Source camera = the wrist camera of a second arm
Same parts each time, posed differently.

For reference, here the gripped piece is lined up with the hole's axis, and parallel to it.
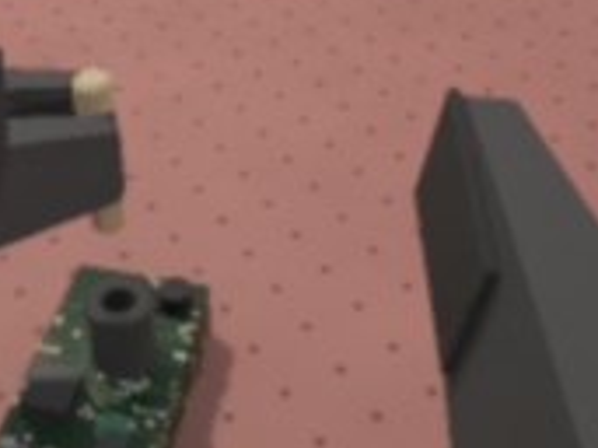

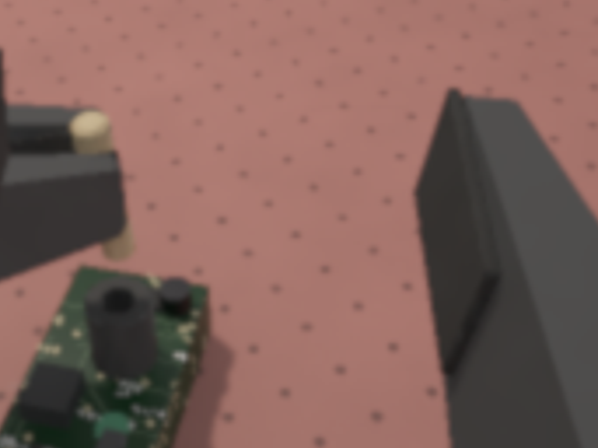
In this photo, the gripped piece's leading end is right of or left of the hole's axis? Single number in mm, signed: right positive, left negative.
1.4
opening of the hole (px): (118, 300)

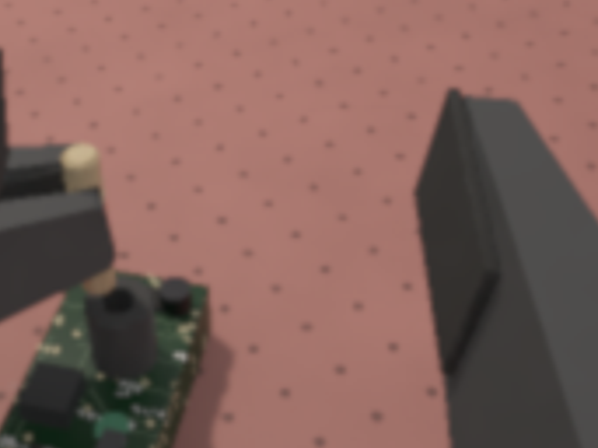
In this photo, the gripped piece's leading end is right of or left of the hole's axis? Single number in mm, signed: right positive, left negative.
-3.2
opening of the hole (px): (118, 300)

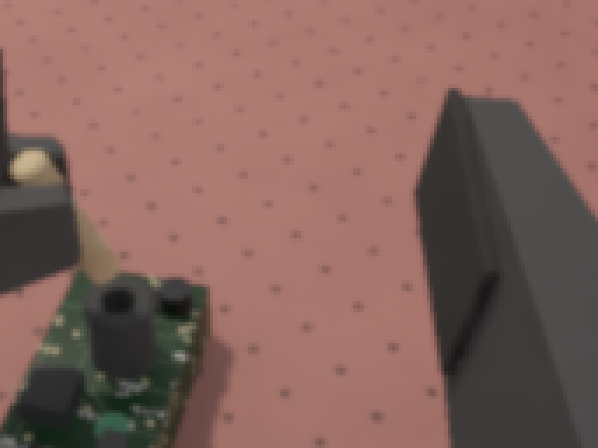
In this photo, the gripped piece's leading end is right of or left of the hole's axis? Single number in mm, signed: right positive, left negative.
-1.6
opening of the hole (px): (118, 300)

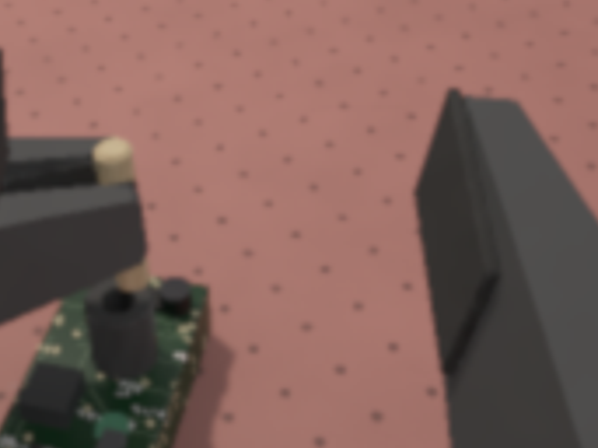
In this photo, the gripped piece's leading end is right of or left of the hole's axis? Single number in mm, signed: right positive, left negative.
3.5
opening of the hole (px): (118, 300)

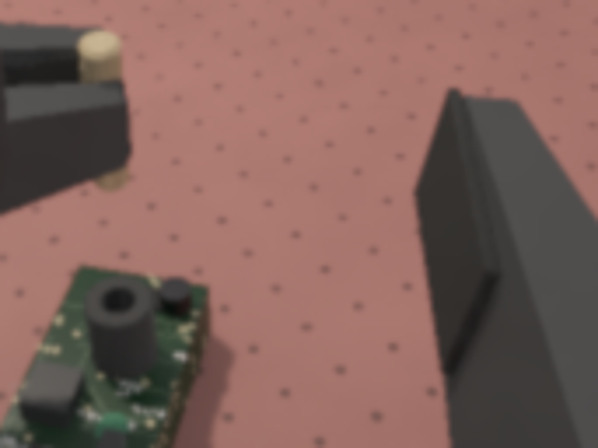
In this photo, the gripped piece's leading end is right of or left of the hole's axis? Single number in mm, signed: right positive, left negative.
1.3
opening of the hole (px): (118, 300)

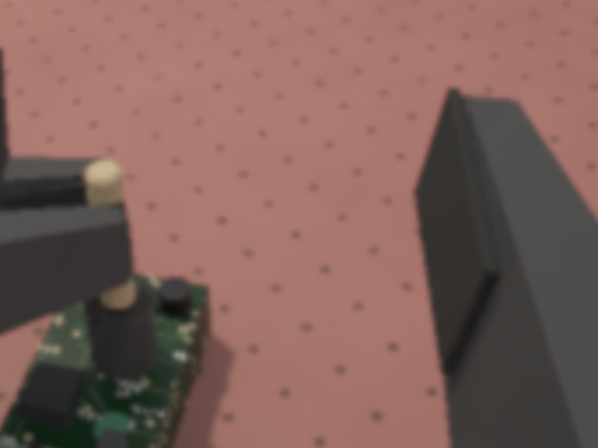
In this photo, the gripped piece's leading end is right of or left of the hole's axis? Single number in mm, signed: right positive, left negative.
0.1
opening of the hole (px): (118, 300)

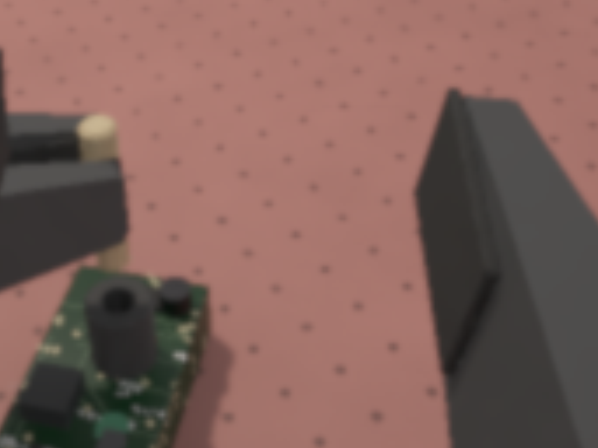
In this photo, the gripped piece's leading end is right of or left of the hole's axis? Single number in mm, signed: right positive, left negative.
0.0
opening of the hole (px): (118, 300)
